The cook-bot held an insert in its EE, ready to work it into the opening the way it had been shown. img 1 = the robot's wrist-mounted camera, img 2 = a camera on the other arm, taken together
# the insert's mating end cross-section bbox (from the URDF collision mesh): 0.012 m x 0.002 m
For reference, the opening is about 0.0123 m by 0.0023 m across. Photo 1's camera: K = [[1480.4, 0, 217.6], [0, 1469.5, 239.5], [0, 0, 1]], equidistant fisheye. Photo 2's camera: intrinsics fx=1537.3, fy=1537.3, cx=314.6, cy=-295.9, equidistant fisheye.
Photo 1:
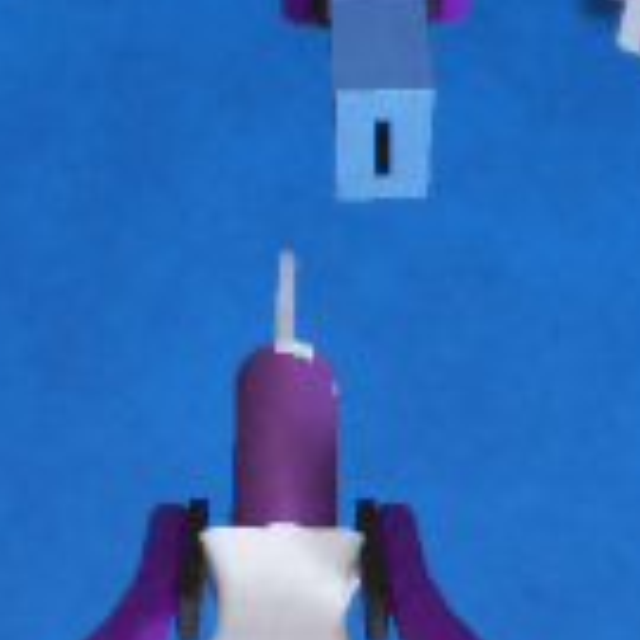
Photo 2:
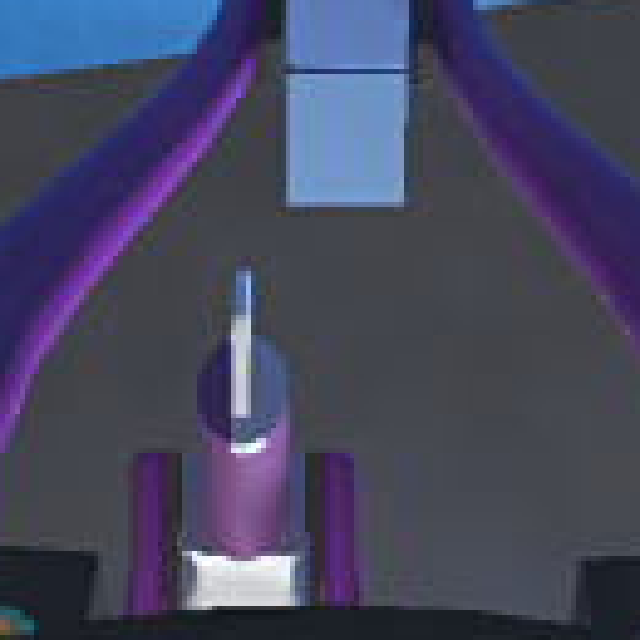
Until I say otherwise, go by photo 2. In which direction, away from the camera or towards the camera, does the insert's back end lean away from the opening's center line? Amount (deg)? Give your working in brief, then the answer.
Leading end at [241, 293]
50 mm back along its center line: [245, 555]
If it were straight, that would be at [249, 567]
The difference has a component of 12.0 px away from the camera
At about 4.64 px/mm, that's 12.0 / 4.64 = 2.6 mm
Its back end leans asin(2.6 / 50) = 3° that way, so its leading end points towards the camera
So: 3° away

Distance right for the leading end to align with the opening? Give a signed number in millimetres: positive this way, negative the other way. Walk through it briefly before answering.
Leading end at [241, 293], opening at [345, 157]
Gap along the axis ≈ 20.4 mm
Pushed straight in, it lands at [238, 156]
Its miss has a component of 107.2 px left
Scale that way ≈ 8.27 px/mm
Offset = 107.2 / 8.27 = 13.0 mm
So: +13.0
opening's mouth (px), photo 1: [382, 148]
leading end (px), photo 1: [287, 273]
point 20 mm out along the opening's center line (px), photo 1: [388, 269]
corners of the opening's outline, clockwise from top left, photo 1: [374, 119], [391, 119], [390, 176], [373, 177]
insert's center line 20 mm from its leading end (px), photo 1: [285, 413]
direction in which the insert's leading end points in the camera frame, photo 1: [0.04, -0.84, 0.54]
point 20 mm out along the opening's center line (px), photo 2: [344, 292]
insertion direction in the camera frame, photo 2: [0.00, -0.98, -0.22]
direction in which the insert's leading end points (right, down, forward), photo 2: [0.02, -0.96, -0.27]
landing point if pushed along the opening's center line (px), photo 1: [286, 150]

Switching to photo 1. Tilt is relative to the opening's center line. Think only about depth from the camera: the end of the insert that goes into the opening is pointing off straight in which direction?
Toward the camera
